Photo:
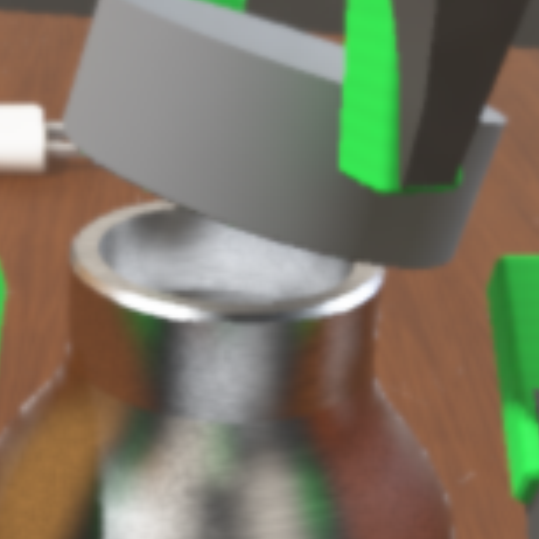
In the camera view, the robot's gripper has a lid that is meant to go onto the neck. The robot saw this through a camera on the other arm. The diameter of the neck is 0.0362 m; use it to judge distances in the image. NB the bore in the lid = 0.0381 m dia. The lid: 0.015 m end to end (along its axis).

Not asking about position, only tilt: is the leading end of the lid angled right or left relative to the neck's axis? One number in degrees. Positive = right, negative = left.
-15.0
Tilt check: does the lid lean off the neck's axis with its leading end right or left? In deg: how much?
15.0 degrees left
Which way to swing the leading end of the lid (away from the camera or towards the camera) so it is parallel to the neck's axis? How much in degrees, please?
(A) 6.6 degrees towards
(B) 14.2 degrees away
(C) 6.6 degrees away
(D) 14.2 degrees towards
C
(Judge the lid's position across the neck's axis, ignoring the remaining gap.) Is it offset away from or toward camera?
Toward
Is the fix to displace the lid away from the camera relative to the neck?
Yes
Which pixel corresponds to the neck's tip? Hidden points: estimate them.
(227, 249)
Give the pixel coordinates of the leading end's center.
(258, 185)
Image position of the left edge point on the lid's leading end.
(64, 121)
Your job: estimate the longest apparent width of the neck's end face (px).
301
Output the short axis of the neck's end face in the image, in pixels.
114
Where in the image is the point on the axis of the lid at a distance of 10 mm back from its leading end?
(289, 93)
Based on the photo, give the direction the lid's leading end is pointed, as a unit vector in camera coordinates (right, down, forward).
[-0.31, 0.92, 0.23]
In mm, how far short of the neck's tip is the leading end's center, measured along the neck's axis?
11.8 mm
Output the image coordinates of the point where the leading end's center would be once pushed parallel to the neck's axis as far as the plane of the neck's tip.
(250, 290)
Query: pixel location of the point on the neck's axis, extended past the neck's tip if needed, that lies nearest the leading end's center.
(233, 151)
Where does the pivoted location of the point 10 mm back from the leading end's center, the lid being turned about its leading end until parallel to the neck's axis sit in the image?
(264, 91)
